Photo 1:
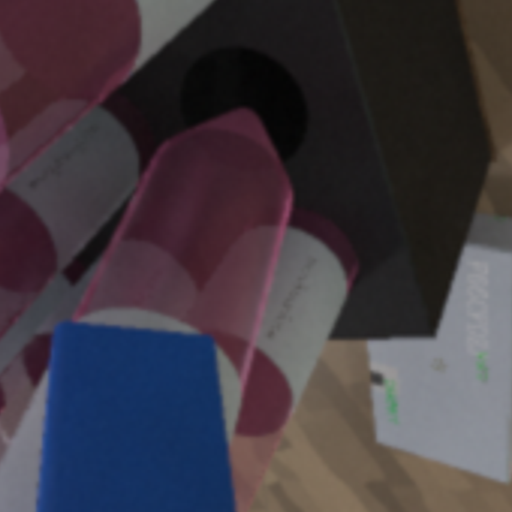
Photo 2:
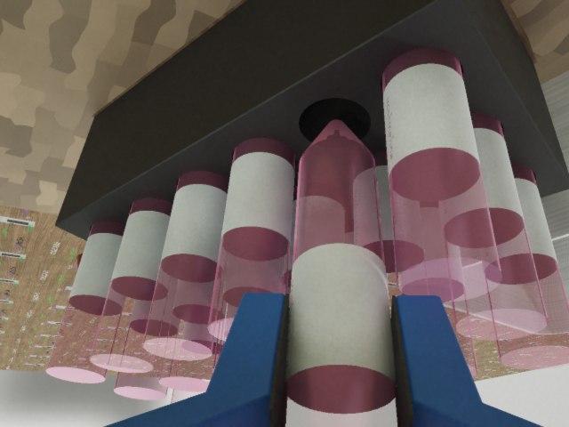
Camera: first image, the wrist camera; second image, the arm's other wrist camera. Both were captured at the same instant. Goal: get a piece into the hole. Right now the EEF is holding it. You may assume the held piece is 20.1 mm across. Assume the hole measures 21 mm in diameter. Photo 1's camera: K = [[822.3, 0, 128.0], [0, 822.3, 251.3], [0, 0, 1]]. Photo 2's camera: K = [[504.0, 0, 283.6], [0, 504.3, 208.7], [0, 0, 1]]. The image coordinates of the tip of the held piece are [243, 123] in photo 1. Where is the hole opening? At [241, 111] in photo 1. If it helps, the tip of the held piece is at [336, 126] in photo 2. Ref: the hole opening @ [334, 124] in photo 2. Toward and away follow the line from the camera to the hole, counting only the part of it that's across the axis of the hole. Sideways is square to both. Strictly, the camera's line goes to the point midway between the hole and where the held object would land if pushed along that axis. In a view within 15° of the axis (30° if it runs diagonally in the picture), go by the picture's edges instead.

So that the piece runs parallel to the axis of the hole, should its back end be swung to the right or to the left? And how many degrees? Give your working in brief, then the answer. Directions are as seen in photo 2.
Leading end at [336, 126]
50 mm back along its center line: [338, 264]
If it were straight, that would be at [335, 285]
The difference has a component of 2.3 px to the right
At about 4.44 px/mm, that's 2.3 / 4.44 = 0.5 mm
Its back end leans asin(0.5 / 50) = 1° that way, so its leading end points to the left
Final answer: Left, 1 degree
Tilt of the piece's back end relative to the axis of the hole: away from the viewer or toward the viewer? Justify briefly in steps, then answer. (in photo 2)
If it were straight, the piece would be seen about 47° from end-on
It's seen about 37° from end-on
Its back end leans 47 - 37 = 10° toward the viewer, so its leading end points away from the viewer
Final answer: Toward
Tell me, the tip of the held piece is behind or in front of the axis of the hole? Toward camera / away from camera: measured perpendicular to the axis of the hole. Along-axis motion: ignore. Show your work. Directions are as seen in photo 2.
Photo 2: leading end at [336, 126], hole at [334, 124]
Photo 1: leading end at [243, 123], hole at [241, 111]
Let g be the gap along the axis, d the offset away from photo 2's camera, and s the offset to the right in photo 2
s ≈ 0.5 mm
In photo 2 it looks 0.6 mm out along the axis: 0.73 g + 0.69 d = 0.6
In photo 1 it looks 1.3 mm across the axis (right is positive): -0.94 d + 0.34 s = 1.3
Solving: g = 2.0 mm, d = -1.2 mm
Final answer: In front
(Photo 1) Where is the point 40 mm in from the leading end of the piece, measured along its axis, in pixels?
[177, 299]
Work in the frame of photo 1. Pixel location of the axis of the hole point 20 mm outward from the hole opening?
[189, 175]
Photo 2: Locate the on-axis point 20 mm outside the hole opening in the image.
[334, 178]
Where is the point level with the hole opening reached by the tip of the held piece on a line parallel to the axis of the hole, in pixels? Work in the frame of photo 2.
[336, 121]
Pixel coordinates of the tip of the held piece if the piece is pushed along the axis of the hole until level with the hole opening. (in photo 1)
[248, 117]
